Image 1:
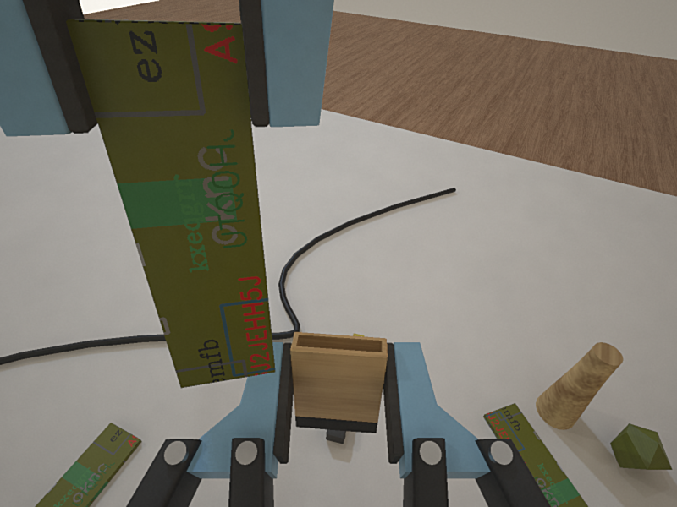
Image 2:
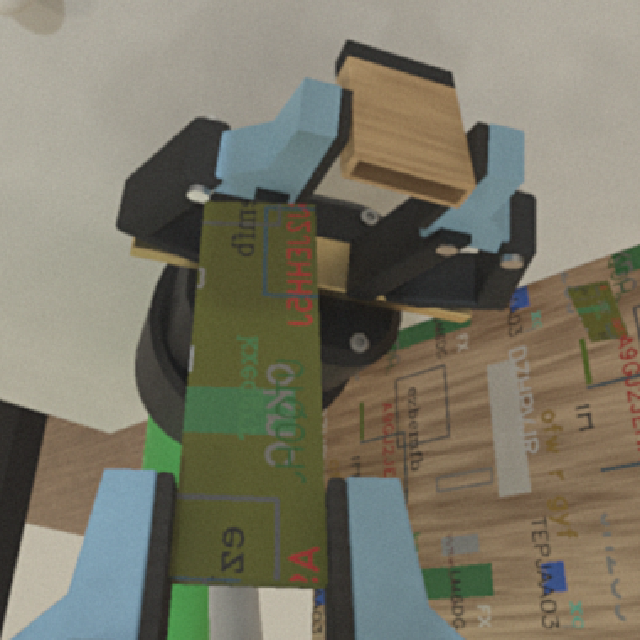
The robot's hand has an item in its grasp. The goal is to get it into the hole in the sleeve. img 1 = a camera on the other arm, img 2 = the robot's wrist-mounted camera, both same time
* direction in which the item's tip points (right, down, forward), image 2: [0.03, -0.77, 0.64]
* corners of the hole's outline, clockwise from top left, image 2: (358, 160), (467, 190), (456, 204), (349, 175)
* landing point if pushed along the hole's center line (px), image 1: (230, 381)
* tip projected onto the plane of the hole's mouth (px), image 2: (260, 200)

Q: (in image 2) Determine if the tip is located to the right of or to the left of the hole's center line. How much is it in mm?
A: left, 27 mm

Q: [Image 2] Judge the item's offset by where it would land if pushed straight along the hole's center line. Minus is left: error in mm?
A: -27 mm
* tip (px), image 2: (259, 207)

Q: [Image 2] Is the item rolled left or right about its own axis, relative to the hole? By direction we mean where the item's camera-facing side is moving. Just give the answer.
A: left

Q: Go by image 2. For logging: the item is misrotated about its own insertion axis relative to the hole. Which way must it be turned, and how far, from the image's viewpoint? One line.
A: clockwise 17.5 degrees
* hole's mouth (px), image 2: (408, 182)
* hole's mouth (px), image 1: (339, 343)
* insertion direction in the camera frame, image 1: [-0.02, 0.83, 0.56]

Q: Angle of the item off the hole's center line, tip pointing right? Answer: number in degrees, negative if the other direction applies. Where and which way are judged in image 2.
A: -0.6

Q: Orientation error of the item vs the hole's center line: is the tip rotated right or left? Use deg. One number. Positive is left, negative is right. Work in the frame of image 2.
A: 0.6

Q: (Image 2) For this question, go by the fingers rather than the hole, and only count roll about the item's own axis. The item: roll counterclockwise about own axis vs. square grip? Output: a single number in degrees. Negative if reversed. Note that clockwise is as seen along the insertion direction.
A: 0.0
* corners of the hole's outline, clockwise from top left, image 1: (298, 334), (381, 340), (382, 352), (296, 346)
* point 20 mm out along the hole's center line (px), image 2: (420, 270)
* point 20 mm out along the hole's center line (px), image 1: (341, 280)
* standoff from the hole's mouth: 2 mm

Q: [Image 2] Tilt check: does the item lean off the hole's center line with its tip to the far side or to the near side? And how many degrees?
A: far side, 1.1°
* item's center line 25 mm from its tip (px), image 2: (256, 317)

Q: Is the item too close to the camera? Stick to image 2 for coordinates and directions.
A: No.
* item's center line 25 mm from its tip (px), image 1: (211, 286)
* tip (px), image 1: (229, 375)

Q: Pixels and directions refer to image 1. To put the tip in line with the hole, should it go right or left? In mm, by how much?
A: right, 26 mm

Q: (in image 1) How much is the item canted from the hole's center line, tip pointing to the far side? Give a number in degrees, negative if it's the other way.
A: -1.2

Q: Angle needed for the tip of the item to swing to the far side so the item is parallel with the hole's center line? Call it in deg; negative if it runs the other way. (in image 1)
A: 1.2
